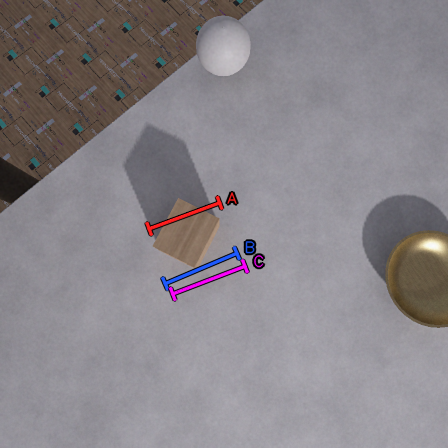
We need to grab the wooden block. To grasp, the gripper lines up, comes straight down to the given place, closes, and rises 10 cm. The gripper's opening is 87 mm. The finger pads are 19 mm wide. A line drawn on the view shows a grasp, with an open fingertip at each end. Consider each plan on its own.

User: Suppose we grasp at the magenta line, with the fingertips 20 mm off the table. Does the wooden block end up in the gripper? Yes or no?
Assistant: No

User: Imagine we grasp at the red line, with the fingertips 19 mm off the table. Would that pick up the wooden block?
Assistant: No.
